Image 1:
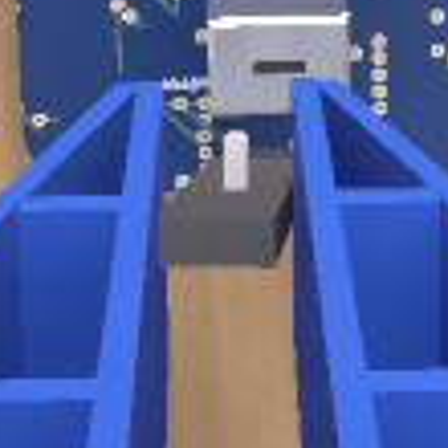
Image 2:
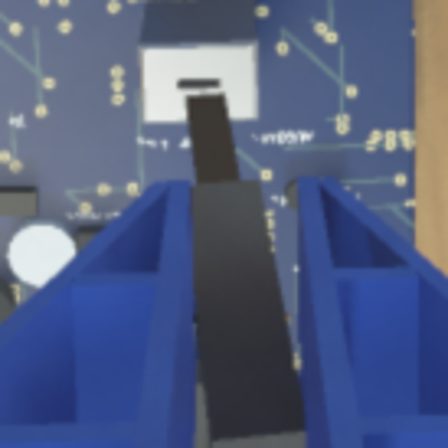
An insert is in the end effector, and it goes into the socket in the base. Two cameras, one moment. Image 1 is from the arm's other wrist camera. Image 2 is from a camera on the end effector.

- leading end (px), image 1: (273, 152)
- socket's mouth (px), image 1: (279, 67)
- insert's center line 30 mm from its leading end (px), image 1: (230, 219)
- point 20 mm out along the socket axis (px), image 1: (289, 176)
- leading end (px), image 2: (204, 96)
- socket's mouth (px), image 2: (198, 84)
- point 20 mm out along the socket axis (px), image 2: (193, 175)
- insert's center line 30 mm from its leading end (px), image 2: (246, 359)
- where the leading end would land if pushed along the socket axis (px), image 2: (206, 56)
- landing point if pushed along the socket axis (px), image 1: (269, 101)
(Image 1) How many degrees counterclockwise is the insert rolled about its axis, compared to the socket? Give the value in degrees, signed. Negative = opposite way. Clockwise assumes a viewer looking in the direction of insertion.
-1
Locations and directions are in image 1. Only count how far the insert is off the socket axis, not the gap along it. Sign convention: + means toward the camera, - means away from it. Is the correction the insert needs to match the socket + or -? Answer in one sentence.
The correction is +.
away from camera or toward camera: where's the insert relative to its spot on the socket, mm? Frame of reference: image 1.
away from camera, 2.7 mm
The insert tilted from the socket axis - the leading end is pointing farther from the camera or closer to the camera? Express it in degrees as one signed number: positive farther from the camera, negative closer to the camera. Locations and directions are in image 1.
17
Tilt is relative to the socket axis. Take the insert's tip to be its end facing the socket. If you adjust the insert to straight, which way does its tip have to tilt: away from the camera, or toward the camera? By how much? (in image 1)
Toward the camera, 17 degrees
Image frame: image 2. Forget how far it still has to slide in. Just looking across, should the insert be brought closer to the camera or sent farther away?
farther away
